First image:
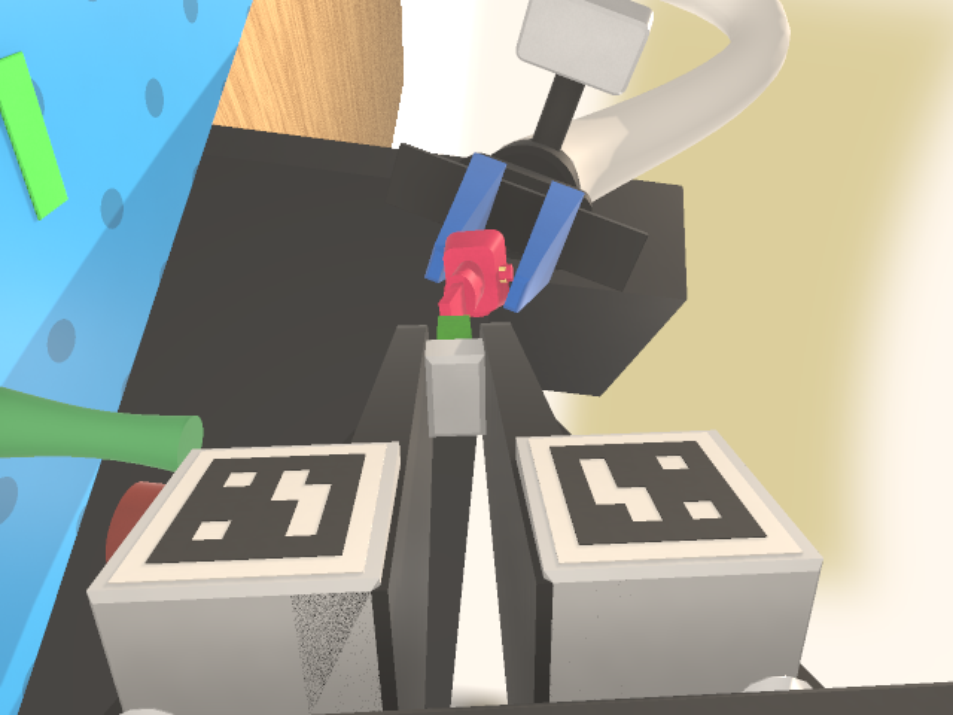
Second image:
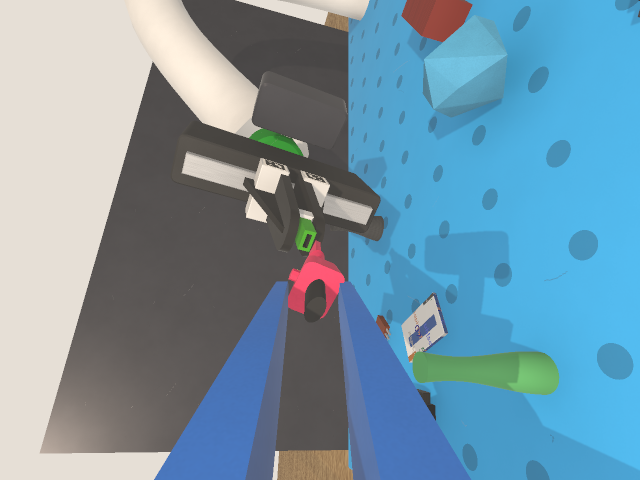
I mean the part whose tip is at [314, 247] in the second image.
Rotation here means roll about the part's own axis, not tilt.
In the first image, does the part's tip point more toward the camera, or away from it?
Toward
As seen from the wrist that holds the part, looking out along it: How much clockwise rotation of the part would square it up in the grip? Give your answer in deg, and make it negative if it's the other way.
-25
